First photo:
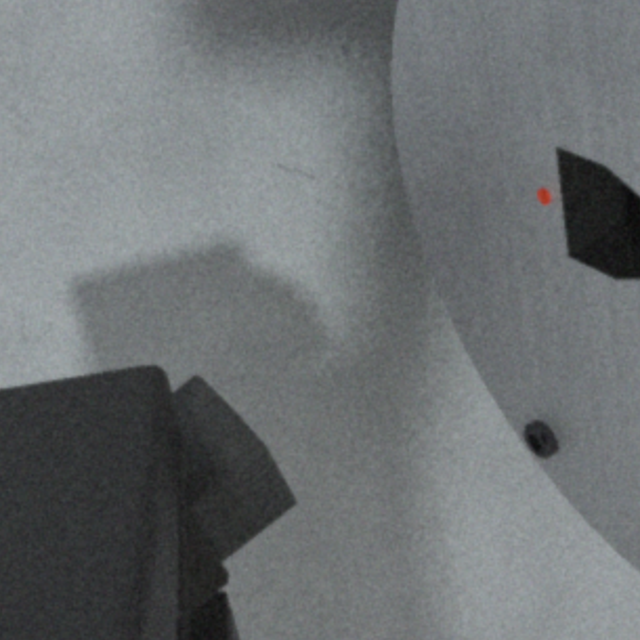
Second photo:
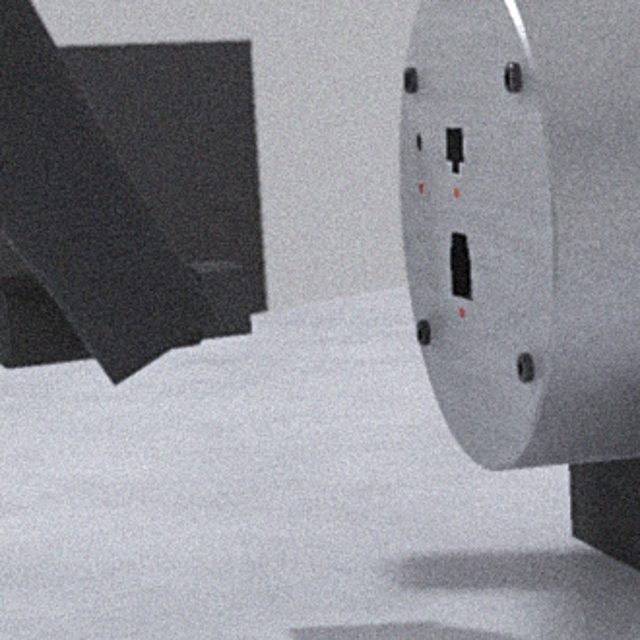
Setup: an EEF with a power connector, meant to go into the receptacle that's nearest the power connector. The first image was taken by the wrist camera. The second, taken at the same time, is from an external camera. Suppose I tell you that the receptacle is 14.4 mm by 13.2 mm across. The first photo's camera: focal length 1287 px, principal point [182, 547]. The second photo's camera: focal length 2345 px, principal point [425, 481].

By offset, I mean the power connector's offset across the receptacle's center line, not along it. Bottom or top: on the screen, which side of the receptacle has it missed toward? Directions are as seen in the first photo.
bottom
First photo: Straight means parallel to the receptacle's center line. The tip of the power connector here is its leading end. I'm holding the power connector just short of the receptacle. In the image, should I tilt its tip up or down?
Down
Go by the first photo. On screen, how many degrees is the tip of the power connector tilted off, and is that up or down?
7°, up
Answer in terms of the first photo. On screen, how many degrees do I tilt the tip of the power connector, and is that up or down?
7°, down
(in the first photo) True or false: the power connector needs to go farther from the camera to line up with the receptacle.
False
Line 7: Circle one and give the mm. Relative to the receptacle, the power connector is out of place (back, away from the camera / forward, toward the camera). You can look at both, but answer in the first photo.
Back, away from the camera, 4 mm
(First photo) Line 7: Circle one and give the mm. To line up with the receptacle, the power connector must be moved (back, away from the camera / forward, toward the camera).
Forward, toward the camera, 4 mm
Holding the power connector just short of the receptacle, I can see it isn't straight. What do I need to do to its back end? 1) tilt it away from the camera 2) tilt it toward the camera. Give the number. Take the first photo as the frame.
2
